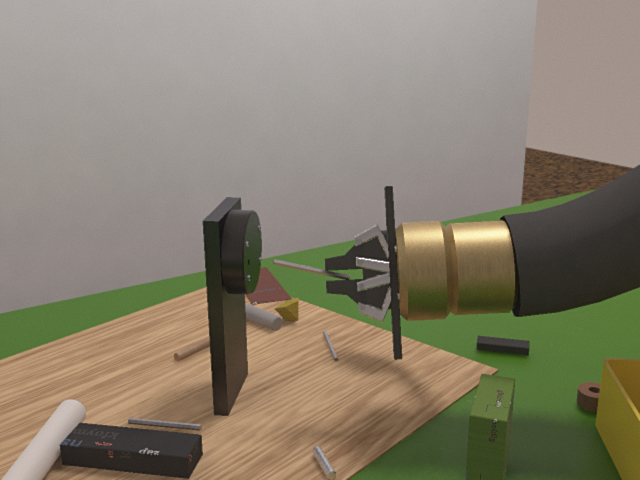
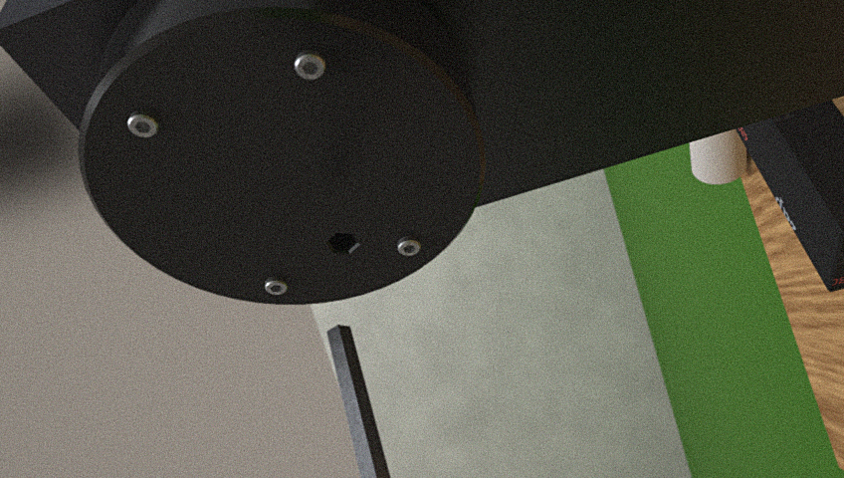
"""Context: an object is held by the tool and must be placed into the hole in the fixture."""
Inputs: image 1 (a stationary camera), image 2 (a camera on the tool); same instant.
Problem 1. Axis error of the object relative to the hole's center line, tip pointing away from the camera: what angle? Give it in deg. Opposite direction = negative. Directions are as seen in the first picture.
-4
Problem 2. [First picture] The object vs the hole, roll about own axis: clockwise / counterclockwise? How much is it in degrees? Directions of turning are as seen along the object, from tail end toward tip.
Clockwise, 19°
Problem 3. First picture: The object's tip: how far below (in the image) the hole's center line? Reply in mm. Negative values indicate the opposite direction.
-1.2
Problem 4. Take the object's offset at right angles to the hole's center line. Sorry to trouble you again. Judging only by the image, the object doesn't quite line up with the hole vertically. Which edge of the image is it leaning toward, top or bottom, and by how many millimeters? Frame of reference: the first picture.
Top, 1.2 mm
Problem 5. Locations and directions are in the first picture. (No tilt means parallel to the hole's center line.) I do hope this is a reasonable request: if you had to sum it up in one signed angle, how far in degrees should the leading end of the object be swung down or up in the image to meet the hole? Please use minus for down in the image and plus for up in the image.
-10°
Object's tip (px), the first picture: [273, 261]
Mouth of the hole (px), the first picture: [248, 262]
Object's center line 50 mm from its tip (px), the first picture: [339, 275]
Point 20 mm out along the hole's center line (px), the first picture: [275, 263]
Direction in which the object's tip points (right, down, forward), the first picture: [-0.98, -0.21, 0.07]
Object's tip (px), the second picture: [338, 331]
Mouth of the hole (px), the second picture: [343, 243]
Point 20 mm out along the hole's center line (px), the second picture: [346, 336]
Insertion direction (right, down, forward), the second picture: [-0.10, -0.74, 0.66]
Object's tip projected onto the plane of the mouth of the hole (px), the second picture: [336, 244]
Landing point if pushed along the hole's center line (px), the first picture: [248, 260]
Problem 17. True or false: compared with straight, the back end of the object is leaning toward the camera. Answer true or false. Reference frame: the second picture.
true
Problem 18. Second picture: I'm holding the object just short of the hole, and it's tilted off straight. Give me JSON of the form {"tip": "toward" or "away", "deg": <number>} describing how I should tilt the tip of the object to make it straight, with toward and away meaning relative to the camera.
{"tip": "toward", "deg": 4}
